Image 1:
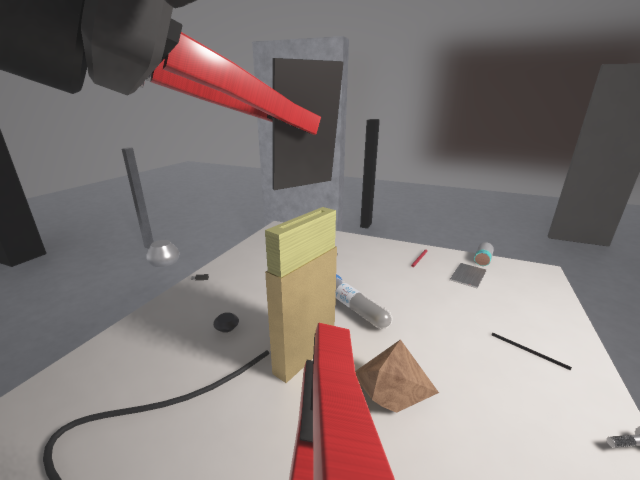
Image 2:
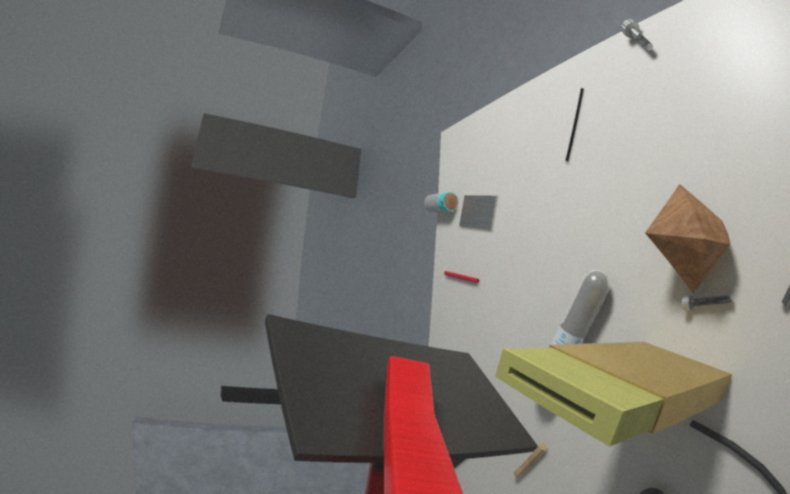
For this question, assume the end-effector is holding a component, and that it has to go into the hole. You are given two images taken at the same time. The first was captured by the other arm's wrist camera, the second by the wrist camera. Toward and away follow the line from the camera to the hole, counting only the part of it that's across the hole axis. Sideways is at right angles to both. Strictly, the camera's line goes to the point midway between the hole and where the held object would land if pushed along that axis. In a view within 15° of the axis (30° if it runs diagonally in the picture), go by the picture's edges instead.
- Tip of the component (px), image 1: [303, 184]
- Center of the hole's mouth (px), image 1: [303, 218]
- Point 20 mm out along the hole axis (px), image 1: [303, 198]
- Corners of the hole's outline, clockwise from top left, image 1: [279, 227], [321, 210], [325, 211], [283, 228]
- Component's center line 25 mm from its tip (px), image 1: [304, 157]
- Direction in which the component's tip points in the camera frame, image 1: [-0.08, 0.85, 0.53]
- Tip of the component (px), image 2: [499, 398]
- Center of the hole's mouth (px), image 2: [547, 392]
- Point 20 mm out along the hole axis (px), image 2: [519, 396]
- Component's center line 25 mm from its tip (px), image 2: [457, 396]
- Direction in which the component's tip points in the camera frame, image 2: [0.81, 0.27, 0.51]
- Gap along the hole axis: 32.3 mm
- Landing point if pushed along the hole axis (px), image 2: [547, 393]
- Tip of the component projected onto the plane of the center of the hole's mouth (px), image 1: [303, 218]
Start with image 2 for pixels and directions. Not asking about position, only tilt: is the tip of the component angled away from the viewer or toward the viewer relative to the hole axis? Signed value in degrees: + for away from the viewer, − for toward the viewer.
7
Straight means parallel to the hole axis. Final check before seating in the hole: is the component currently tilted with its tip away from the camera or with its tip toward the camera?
It is tilted with its tip 7° away from the camera.
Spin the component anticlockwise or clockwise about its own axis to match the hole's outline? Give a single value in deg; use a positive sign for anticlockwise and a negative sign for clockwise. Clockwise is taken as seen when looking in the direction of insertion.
19
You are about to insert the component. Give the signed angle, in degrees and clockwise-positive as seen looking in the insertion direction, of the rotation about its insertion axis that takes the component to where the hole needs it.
-19°
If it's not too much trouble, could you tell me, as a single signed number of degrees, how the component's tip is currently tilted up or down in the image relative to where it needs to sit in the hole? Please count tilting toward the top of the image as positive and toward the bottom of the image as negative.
-5°
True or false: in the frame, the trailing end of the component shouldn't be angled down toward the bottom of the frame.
False
